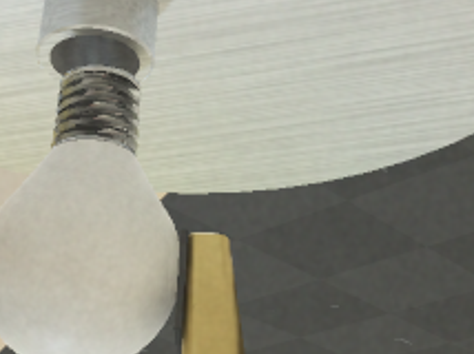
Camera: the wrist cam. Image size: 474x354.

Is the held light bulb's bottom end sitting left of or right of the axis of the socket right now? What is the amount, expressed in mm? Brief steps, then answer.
Leading end at [101, 84], socket at [95, 61]
Gap along the axis ≈ 4.1 mm
Pushed straight in, it lands at [104, 61]
Its miss has a component of 9.0 px right
Scale that way ≈ 6.88 px/mm
Offset = 9.0 / 6.88 = 1.3 mm
So: right, 1.3 mm
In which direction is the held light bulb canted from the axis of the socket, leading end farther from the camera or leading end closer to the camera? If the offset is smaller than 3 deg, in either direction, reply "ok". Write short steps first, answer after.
If it were straight, the held light bulb would be seen about 57° from end-on
It's seen about 59° from end-on
Its rear end leans 59 - 57 = 2° farther from the camera, so its leading end points closer to the camera
So: ok
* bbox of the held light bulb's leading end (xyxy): [61, 63, 141, 104]
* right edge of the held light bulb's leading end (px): [141, 88]
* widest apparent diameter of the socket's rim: 91 px
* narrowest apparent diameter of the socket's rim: 50 px
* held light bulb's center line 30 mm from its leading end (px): [79, 289]
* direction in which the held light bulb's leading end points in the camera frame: [0.01, -0.82, 0.57]
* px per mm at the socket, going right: 6.9
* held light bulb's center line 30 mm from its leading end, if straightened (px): [77, 285]
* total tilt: 2 deg
